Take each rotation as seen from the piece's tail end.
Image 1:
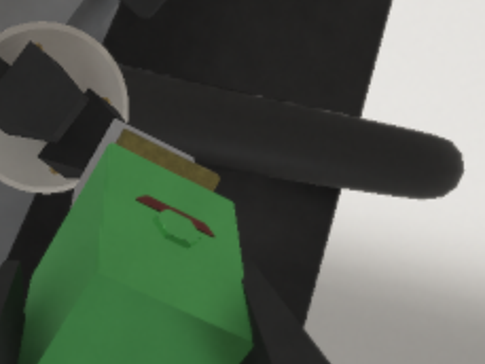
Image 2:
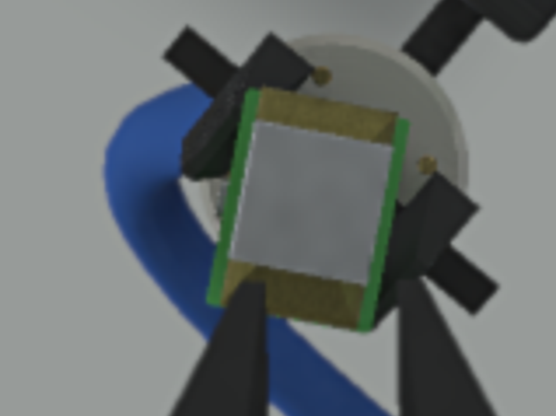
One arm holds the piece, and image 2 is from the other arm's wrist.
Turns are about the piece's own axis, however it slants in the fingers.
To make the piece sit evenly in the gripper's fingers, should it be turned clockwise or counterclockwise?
counterclockwise
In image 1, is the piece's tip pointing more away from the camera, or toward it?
away
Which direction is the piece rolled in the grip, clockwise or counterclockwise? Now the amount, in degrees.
28.8° clockwise
